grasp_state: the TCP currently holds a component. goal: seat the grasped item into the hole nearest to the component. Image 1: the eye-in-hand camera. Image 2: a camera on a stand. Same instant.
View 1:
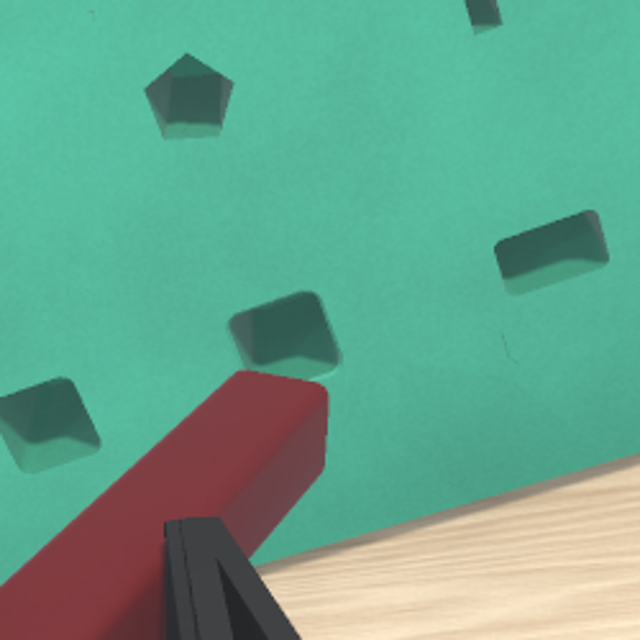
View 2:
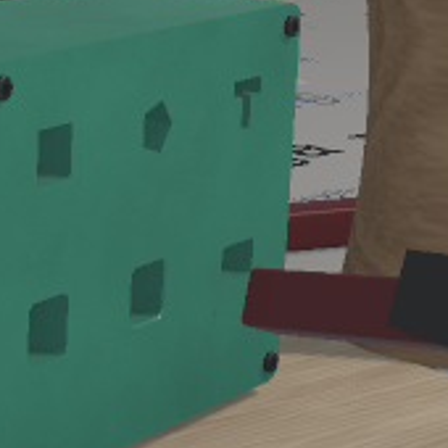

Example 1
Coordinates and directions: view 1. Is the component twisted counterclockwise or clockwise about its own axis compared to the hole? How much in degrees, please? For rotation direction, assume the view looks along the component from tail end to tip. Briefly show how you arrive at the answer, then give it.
Across its tip, its midline runs from (229, 414) to (327, 433)
Matched to the hole, that would run from (231, 432) to (324, 415)
So it's rolled about 21° clockwise
Answer: Clockwise, 21°
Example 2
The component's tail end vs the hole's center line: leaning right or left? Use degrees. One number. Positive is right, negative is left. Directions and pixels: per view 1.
-22
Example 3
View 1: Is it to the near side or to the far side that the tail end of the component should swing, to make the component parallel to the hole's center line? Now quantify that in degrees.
Far side, 6°
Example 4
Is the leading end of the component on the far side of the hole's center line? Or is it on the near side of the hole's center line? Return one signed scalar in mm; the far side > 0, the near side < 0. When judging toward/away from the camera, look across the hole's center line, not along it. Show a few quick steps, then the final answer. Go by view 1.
View 1: tip at (277, 423), hole at (284, 345)
View 2: tip at (268, 301), hole at (148, 293)
Let g be the gap along the axis, d the offset away from view 1's camera, and s the offset to the right in view 1
s ≈ -1.5 mm
In view 1 it looks 10.0 mm out along the axis: 0.43 g + 0.9 d + 0.01 s = 10.0
In view 2 it looks 26.5 mm out along the axis: 0.85 g + 0.02 d + 0.52 s = 26.5
Solving: g = 32.2 mm, d = -4.3 mm
Answer: -4.3
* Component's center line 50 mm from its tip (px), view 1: (101, 607)
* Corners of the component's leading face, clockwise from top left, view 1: (230, 367), (330, 384), (323, 480), (227, 460)
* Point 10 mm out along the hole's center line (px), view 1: (286, 375)
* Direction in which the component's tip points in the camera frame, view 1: [0.48, -0.44, 0.76]
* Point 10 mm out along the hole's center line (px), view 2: (184, 301)
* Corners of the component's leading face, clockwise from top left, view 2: (251, 265), (296, 278), (285, 336), (240, 324)
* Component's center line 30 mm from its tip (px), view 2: (357, 308)
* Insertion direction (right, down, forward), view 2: [-0.85, -0.18, 0.50]
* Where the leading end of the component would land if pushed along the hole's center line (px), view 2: (148, 274)
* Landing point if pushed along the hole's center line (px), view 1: (273, 319)
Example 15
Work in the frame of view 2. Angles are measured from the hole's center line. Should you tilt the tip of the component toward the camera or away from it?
toward
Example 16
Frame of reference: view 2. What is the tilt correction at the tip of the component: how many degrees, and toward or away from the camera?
22° toward the camera
